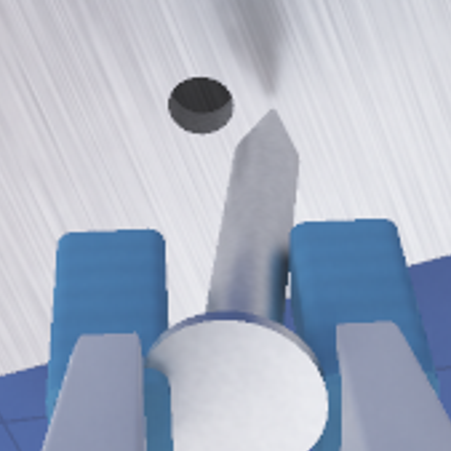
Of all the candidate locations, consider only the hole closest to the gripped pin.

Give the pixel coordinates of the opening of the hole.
[201, 105]
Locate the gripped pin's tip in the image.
[273, 112]
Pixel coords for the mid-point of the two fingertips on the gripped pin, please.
[227, 265]
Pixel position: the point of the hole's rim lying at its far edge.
[201, 134]
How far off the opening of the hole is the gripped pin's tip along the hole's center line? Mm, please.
1.5 mm
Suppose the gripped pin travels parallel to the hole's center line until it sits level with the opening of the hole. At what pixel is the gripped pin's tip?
[272, 104]
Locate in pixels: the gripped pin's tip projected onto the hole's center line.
[200, 114]
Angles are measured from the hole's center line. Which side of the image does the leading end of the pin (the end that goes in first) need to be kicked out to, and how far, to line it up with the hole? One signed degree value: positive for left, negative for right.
5°
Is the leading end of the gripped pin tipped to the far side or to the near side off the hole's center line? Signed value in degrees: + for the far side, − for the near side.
2
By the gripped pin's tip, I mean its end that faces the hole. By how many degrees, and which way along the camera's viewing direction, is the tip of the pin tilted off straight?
2° away from the camera
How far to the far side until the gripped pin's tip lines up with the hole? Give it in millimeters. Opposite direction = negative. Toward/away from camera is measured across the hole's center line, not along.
0.2
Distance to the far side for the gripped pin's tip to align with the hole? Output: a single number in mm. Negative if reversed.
0.2
